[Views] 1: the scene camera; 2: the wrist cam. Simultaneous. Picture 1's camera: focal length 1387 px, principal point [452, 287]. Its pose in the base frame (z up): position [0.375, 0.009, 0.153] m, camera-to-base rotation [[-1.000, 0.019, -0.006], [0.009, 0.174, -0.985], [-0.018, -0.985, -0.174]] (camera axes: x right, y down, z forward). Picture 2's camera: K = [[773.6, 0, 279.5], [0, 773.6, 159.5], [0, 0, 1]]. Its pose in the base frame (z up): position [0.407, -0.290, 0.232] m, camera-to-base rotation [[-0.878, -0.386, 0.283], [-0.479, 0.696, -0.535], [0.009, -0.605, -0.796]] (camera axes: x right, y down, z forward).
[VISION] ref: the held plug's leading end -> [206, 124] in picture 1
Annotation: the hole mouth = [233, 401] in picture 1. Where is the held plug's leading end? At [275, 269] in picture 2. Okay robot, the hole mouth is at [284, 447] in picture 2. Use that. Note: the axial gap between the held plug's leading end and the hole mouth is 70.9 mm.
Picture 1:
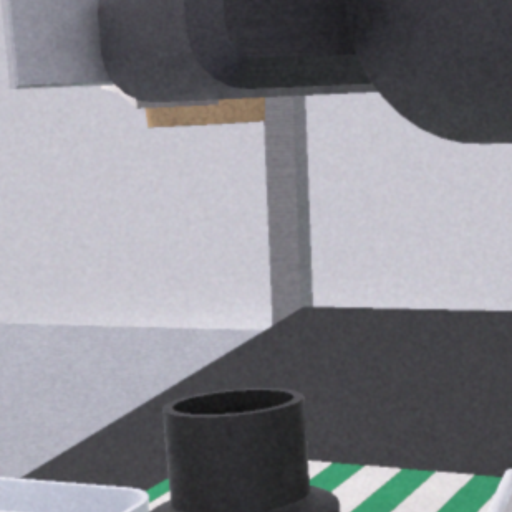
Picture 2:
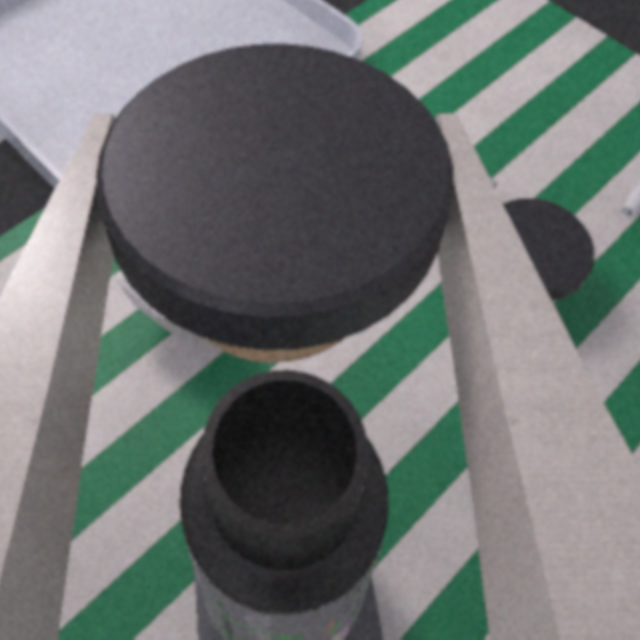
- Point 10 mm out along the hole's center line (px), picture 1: [230, 363]
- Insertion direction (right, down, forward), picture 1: [0.06, 0.99, 0.12]
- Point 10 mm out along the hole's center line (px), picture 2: [285, 428]
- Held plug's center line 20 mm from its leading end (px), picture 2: [275, 179]
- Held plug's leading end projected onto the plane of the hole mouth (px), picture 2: [276, 455]
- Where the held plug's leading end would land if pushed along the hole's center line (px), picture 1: [229, 403]
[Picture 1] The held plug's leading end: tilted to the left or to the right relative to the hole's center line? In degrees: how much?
0°
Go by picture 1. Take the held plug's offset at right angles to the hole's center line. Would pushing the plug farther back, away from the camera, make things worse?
No
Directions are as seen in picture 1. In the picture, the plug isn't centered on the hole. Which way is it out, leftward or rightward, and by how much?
Leftward, 1.1 mm
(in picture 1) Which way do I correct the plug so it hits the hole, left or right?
right
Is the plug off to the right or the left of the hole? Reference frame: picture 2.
It's off to the left.
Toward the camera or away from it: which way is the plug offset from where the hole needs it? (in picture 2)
Toward
